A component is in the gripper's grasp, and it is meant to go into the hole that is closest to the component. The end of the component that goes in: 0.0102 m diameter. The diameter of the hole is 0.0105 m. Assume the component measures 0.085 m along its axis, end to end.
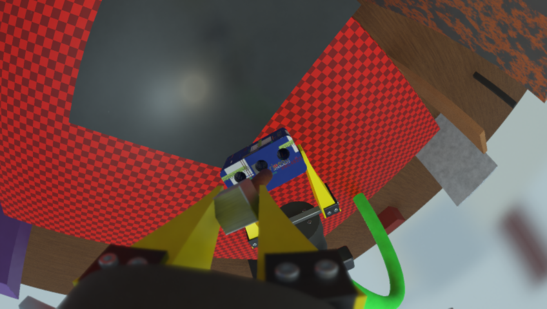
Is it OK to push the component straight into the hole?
Not yet. Swing the component's tail end 11° right and 9° away from the camera, pivoting on its leading end. Shift the component 0.3 cm left and 0.2 cm toward the camera. Then guide it straight in.
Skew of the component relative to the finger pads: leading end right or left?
right
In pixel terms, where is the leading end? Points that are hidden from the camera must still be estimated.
(266, 175)
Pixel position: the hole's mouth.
(261, 165)
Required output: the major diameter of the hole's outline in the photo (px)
13
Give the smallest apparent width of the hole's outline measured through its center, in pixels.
12
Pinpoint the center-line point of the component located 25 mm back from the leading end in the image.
(259, 182)
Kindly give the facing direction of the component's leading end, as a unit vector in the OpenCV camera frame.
[0.14, -0.10, 0.99]
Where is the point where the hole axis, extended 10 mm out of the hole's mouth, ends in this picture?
(261, 169)
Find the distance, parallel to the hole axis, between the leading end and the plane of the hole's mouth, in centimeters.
Hard to tell at this size: about 0.4 to 2.5 cm. A closer look would help.
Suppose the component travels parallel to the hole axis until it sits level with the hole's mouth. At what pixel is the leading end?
(265, 168)
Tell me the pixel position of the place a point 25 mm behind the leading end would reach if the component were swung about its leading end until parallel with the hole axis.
(266, 188)
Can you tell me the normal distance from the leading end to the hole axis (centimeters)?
0.4
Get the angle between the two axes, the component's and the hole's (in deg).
14
